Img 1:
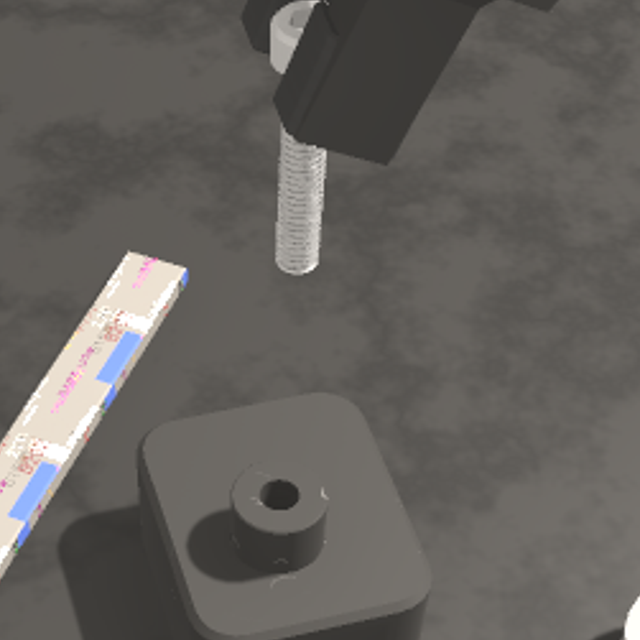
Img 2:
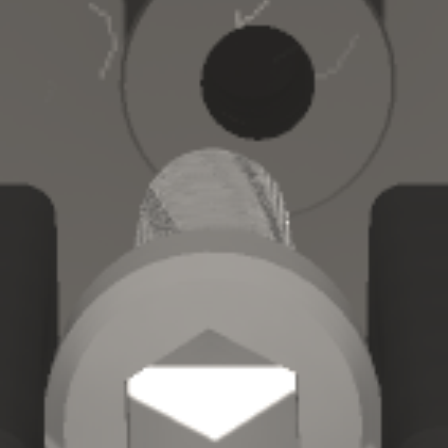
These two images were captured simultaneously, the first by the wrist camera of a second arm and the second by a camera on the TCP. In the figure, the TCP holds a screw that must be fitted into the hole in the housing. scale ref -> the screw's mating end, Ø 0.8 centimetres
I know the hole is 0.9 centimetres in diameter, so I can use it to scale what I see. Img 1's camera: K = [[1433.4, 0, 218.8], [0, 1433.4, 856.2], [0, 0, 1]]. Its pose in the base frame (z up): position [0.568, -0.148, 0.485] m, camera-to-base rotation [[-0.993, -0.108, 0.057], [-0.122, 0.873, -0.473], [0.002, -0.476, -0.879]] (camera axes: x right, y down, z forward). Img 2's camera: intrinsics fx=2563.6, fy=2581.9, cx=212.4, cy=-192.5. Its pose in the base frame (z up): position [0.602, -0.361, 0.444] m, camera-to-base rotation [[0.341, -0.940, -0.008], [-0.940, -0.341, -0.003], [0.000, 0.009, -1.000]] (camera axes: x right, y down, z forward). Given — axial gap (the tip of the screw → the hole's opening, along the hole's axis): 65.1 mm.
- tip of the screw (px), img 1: (296, 260)
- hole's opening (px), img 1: (279, 495)
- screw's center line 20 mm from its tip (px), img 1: (302, 161)
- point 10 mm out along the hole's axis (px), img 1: (281, 462)
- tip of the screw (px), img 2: (212, 220)
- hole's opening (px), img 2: (258, 82)
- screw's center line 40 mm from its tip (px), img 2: (212, 399)
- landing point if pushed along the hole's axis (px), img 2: (212, 79)
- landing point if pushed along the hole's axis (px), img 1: (282, 507)

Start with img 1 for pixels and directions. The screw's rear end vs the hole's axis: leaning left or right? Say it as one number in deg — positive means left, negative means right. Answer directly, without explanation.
0

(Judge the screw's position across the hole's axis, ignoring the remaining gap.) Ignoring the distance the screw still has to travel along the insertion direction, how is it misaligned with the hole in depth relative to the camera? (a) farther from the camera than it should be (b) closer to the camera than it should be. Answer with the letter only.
b

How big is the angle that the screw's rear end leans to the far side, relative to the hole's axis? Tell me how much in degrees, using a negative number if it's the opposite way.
0

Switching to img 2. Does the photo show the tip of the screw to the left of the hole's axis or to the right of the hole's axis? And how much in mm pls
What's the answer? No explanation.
left, 3.6 mm

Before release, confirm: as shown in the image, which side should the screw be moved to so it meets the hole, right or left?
Right
